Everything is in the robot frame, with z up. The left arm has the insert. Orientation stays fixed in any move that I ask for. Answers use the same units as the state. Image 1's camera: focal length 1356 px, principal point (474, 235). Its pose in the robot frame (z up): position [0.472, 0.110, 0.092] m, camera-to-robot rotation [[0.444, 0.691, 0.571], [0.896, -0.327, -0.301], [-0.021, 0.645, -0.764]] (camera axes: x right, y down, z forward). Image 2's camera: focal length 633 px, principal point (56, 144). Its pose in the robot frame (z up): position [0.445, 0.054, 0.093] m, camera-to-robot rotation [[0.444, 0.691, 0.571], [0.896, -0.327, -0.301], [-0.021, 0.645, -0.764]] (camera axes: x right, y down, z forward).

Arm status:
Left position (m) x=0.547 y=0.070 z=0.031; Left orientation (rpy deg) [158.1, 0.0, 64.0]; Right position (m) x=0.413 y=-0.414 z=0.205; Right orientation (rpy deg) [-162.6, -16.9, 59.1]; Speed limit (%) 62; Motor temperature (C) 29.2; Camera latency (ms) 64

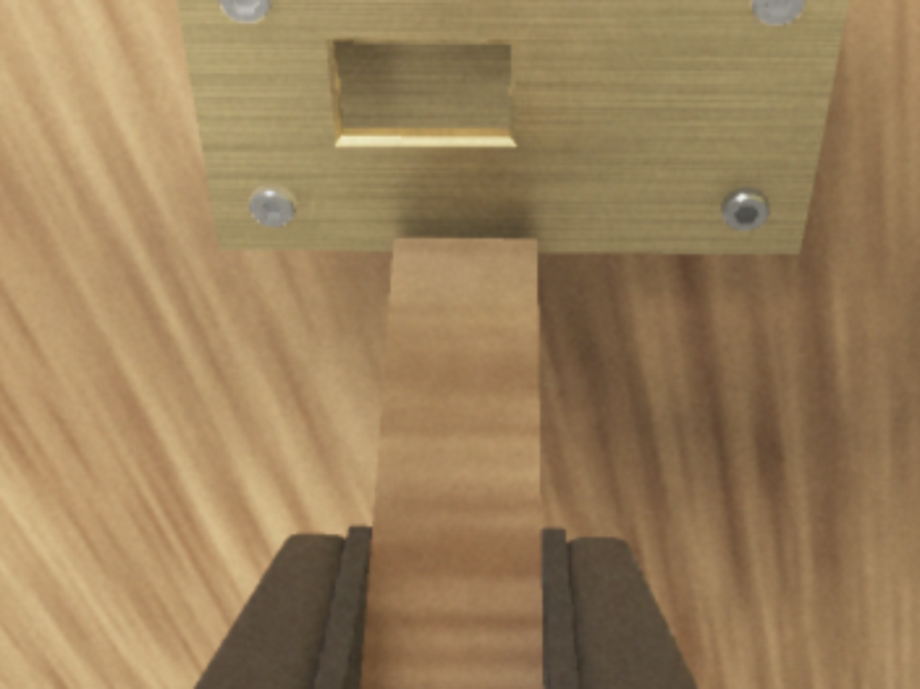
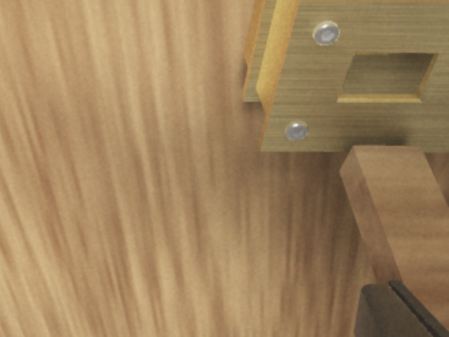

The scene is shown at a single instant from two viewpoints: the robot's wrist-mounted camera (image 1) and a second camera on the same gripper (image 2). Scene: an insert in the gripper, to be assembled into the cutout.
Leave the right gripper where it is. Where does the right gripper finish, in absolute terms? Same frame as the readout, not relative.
x=0.413 y=-0.414 z=0.205
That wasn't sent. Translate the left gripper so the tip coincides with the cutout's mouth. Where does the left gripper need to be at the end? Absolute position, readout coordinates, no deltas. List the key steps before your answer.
Now at x=0.547 y=0.070 z=0.031
Move by x=-0.017 y=0.005 z=-0.001
x: 0.547 - 0.017 = 0.530
y: 0.070 + 0.005 = 0.075
z: 0.031 - 0.001 = 0.030
Answer: x=0.530 y=0.075 z=0.030
